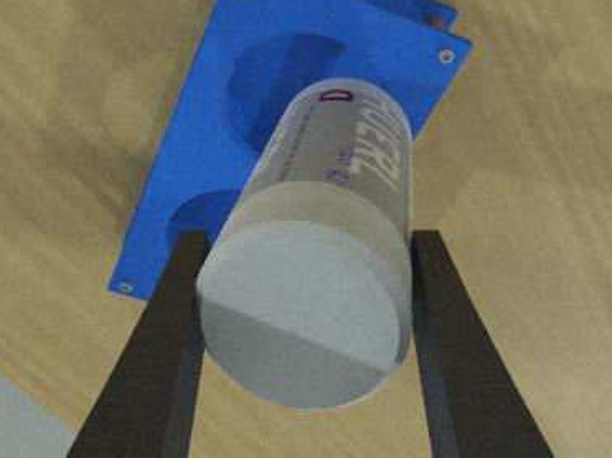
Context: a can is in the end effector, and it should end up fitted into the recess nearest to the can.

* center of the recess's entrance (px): (303, 106)
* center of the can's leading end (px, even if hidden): (345, 138)
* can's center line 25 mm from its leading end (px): (335, 177)
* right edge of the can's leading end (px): (404, 139)
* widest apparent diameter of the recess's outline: 157 px
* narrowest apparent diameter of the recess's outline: 131 px
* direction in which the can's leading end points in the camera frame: [0.15, -0.28, 0.95]
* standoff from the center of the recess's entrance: 7.7 mm
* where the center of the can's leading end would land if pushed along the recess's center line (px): (344, 122)
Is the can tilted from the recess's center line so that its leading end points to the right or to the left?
right
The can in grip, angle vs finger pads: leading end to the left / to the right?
right
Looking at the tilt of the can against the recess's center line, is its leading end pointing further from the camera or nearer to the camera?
further
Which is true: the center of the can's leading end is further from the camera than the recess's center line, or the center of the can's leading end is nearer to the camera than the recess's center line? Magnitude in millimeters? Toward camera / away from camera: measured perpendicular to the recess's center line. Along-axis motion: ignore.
6.3 mm further
